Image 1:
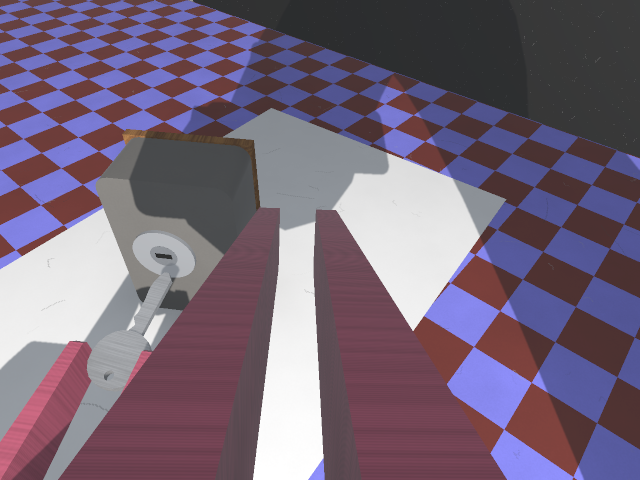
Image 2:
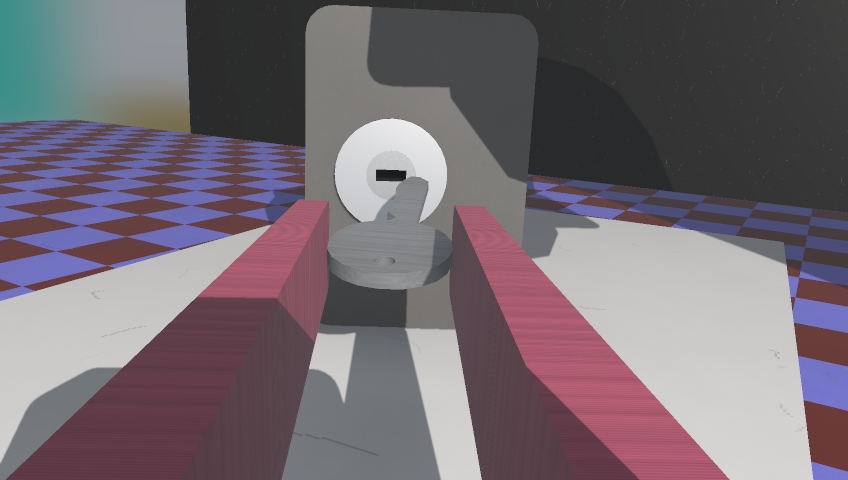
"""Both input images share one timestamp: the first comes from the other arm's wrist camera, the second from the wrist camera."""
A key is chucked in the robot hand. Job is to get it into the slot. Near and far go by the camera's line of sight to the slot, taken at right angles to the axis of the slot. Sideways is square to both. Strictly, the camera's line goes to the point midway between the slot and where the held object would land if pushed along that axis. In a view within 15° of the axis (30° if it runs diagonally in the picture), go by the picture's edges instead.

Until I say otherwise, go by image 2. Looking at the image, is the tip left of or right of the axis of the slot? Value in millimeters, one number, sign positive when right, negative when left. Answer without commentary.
+6
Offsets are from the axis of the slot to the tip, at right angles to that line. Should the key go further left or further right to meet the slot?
left
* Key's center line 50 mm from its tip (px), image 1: [109, 378]
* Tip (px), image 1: [167, 273]
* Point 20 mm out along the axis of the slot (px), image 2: [390, 188]
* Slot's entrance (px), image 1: [163, 256]
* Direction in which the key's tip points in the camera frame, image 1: [0.27, -0.78, 0.56]
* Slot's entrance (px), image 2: [391, 175]
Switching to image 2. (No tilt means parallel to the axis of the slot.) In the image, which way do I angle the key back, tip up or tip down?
Tip down
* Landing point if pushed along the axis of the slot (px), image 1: [176, 256]
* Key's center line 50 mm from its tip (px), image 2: [383, 270]
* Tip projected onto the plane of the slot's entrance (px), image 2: [414, 174]
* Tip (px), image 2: [415, 181]
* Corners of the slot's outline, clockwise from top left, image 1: [155, 253], [171, 254], [172, 259], [156, 257]
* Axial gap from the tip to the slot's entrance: 11 mm
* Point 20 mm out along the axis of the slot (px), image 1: [146, 288]
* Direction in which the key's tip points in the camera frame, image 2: [0.11, -0.41, 0.90]
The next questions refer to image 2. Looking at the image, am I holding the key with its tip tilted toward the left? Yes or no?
No
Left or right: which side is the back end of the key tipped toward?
Left
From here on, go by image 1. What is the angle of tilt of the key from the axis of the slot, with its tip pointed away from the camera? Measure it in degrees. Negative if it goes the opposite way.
-13.1
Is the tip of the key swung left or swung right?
It's swung right.
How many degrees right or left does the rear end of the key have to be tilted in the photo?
1.8° right.
